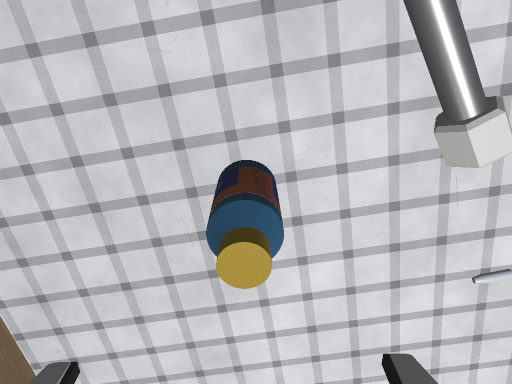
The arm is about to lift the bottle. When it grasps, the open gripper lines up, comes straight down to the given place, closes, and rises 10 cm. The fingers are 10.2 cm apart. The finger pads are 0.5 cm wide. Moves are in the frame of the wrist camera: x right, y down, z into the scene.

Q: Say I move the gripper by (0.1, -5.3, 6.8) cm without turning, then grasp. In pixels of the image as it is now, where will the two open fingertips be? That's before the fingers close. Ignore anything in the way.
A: (145, 203) and (337, 198)

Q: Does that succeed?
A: No.
